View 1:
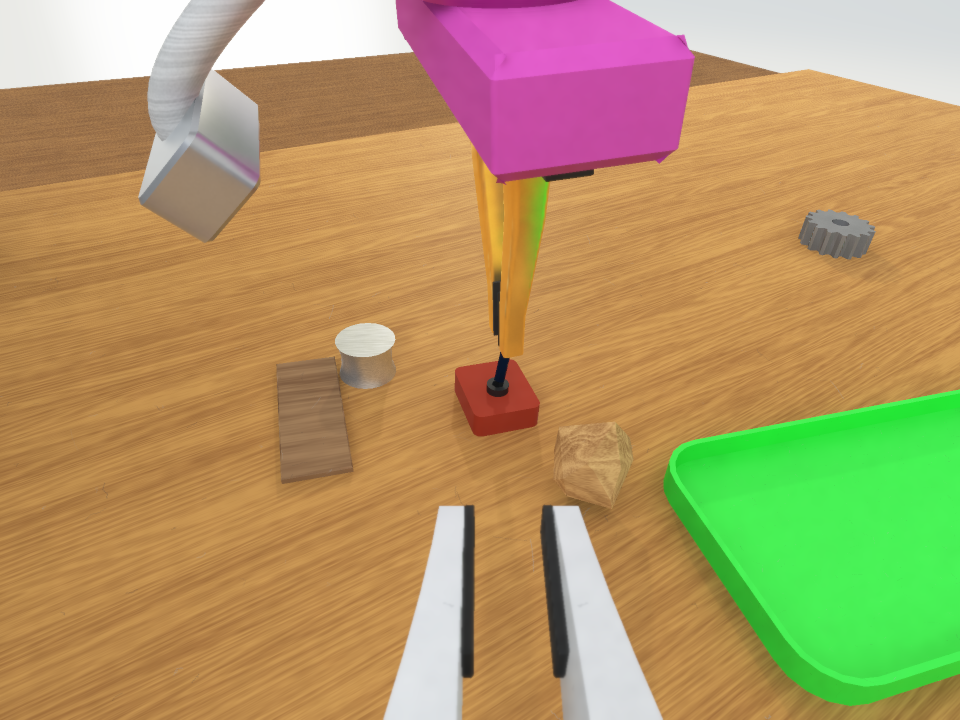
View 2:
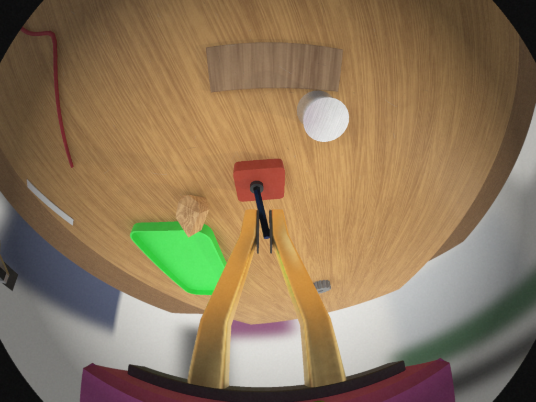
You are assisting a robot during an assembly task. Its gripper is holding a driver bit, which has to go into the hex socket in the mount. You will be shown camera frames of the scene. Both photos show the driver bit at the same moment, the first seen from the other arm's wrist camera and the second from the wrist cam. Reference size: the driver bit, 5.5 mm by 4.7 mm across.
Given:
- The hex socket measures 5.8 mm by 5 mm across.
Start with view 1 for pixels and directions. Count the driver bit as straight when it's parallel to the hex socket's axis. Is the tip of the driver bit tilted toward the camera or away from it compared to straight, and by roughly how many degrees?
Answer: Toward the camera, 11°

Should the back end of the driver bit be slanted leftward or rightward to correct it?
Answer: It should be slanted leftward.

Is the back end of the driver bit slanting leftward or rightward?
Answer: It slants rightward.
